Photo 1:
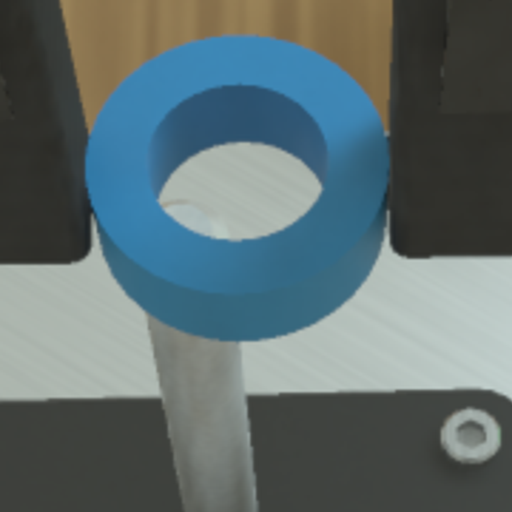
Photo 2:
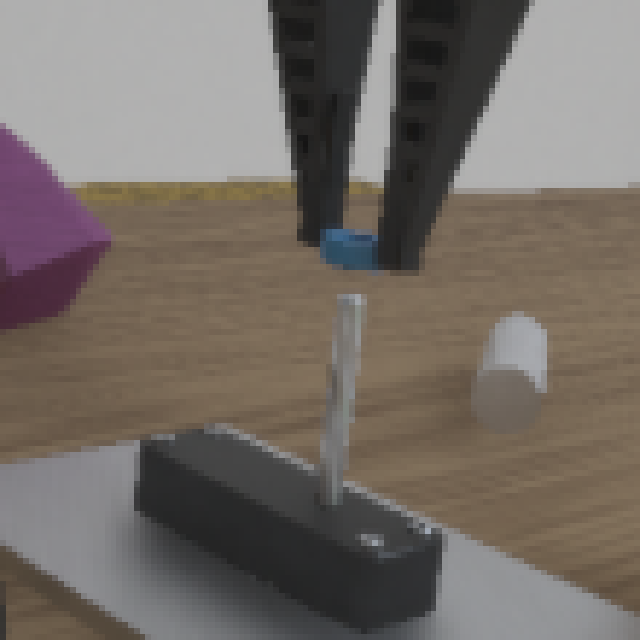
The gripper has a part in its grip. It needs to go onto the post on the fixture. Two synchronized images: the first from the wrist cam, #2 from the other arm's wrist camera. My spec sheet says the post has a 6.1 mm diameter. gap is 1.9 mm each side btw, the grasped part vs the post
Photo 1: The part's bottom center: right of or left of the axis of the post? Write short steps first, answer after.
Bottom at (242, 216), post at (179, 232)
Gap along the axis ≈ 8.5 mm
Pushed straight on, it lands at (249, 290)
Its miss has a component of 61.9 px right
Scale that way ≈ 16.26 px/mm
Offset = 61.9 / 16.26 = 3.8 mm
Answer: right

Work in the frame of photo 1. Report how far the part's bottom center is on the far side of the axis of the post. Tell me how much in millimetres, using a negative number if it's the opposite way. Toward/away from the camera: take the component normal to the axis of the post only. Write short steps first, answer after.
Photo 1: bottom at (242, 216), post at (179, 232)
Photo 2: bottom at (356, 263), post at (352, 295)
Let g be the gap along the axis, d the offset away from photo 1's camera, and s the offset to the right in photo 1
s ≈ 3.8 mm
In photo 1 it looks 0.4 mm out along the axis: 0.52 g + 0.85 d - 0.03 s = 0.4
In photo 2 it looks 7.1 mm out along the axis: 0.98 g + 0.17 d - 0.13 s = 7.1
Solving: g = 8.6 mm, d = -4.6 mm
Answer: -4.6

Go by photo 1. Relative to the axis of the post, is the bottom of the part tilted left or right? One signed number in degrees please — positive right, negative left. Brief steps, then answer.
Bottom at (242, 216)
10 mm back along its center line: (233, 112)
If it were straight, that would be at (233, 113)
The difference has a component of 0.2 px right
At about 19.2 px/mm, that's 0.2 / 19.2 = 0.0 mm
Its tail end leans asin(0.0 / 10) = 0° that way
Answer: 0
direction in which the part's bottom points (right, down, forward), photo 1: [0.00, 0.37, 0.93]
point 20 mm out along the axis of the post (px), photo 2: (362, 206)
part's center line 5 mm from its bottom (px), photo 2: (359, 240)
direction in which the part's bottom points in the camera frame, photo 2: [-0.12, 0.98, 0.14]
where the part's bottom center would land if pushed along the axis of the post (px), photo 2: (352, 301)

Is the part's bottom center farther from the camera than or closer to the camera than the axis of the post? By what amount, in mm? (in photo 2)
closer, 6.0 mm

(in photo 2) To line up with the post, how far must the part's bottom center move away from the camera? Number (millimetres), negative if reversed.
+6.0
